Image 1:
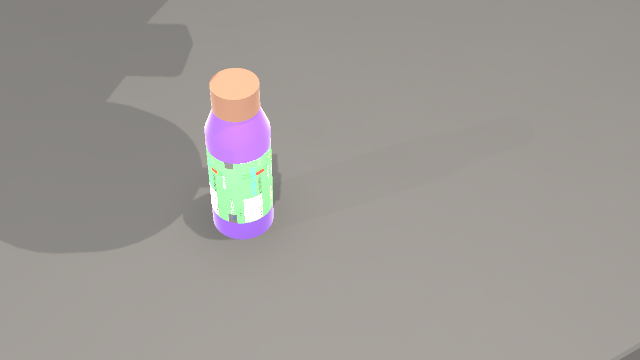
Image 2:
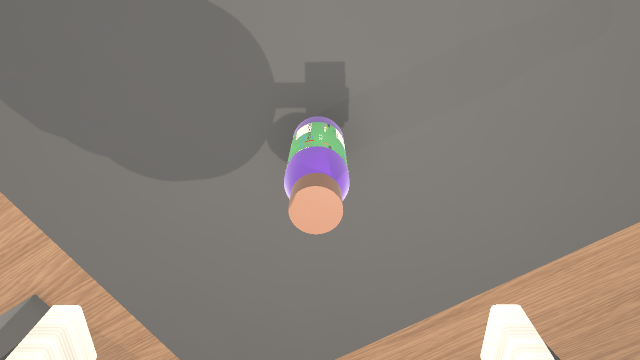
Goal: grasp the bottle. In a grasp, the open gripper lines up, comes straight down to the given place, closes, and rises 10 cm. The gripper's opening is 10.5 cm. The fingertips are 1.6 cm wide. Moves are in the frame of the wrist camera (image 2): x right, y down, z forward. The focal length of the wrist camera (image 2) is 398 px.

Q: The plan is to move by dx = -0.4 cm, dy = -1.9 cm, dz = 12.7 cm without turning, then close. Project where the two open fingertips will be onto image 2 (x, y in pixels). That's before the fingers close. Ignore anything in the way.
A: (209, 215) and (388, 215)

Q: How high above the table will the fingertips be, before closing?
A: 8.5 cm

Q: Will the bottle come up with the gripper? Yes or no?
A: No
